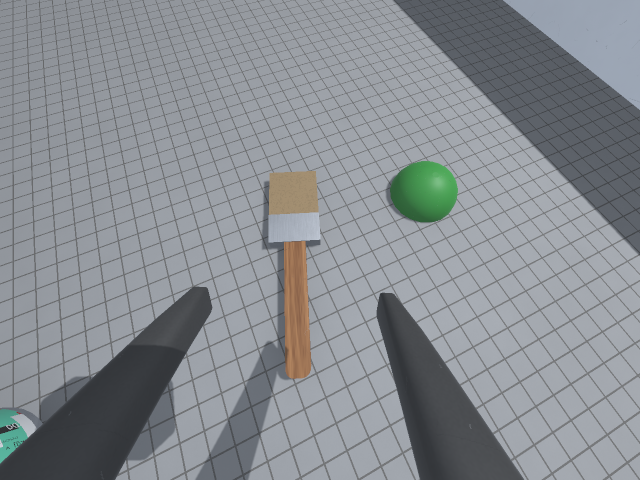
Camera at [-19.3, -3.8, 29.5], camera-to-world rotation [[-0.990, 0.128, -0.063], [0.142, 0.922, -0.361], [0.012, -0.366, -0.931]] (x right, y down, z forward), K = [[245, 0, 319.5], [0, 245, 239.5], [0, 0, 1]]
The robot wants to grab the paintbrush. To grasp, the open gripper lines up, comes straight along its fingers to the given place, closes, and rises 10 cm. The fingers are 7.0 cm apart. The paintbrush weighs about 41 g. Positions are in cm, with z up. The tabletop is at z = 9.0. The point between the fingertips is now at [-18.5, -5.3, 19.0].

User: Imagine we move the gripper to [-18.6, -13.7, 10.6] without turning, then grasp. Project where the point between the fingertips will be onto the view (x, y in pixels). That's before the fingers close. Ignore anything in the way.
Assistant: [293, 215]

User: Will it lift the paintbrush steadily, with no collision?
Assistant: Yes

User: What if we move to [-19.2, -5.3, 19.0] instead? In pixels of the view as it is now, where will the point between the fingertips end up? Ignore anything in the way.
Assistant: [309, 298]

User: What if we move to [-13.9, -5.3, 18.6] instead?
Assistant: [186, 318]

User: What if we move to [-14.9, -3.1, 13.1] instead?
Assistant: [245, 359]

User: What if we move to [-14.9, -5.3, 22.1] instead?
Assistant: [161, 304]
